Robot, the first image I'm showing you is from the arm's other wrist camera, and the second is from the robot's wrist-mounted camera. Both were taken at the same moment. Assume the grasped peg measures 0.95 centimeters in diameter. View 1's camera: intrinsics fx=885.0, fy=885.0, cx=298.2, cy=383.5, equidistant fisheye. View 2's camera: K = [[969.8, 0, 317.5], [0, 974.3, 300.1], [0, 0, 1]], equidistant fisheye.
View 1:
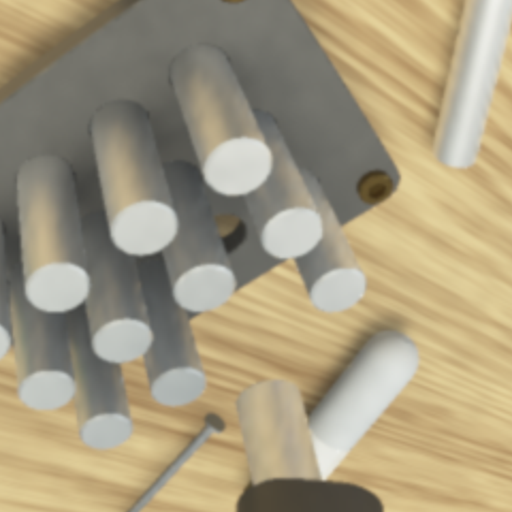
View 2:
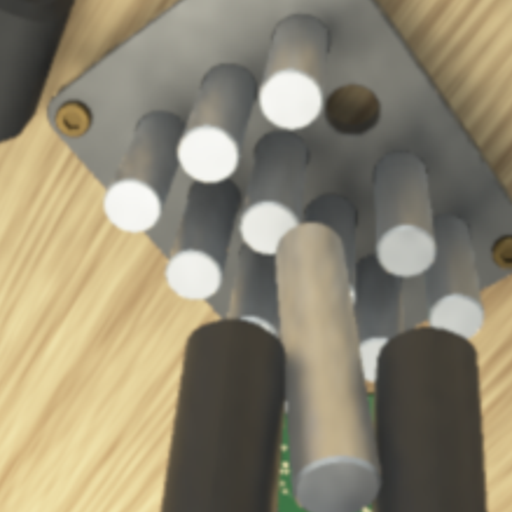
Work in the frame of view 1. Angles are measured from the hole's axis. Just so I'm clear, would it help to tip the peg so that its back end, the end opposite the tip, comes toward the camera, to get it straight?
Yes
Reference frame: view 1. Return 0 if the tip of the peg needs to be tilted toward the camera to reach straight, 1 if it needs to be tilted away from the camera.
1
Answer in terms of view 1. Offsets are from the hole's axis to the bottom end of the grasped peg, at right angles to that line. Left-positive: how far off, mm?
1.2 mm
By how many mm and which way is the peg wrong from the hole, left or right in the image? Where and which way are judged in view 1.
1.2 mm left
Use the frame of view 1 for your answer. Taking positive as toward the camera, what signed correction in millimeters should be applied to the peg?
-6.4 mm
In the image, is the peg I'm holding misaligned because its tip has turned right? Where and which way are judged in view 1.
Yes
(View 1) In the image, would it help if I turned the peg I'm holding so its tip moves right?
No
